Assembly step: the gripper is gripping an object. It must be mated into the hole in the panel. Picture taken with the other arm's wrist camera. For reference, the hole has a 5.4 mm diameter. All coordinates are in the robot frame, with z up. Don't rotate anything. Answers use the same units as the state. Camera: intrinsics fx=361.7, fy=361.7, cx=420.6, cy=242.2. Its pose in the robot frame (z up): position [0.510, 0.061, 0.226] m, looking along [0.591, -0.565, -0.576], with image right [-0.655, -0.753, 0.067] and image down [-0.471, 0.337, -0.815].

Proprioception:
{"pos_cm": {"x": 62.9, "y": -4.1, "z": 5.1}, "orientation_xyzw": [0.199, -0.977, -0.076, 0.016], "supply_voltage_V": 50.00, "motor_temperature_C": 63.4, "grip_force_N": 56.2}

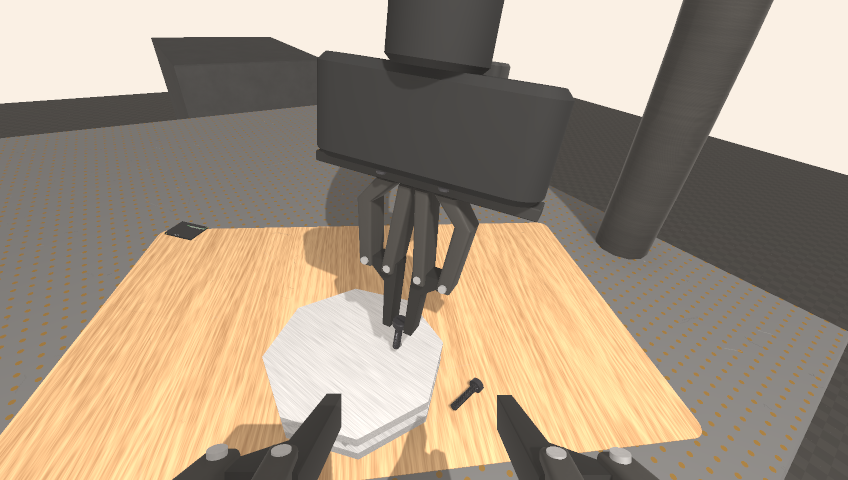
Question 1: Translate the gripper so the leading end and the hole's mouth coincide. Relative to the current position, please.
{"x": 0.5, "y": -0.5, "z": -0.6}

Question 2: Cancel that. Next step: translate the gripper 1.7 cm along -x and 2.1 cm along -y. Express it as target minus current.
{"x": -1.7, "y": -2.1, "z": 0.0}

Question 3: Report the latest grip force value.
56.2 N
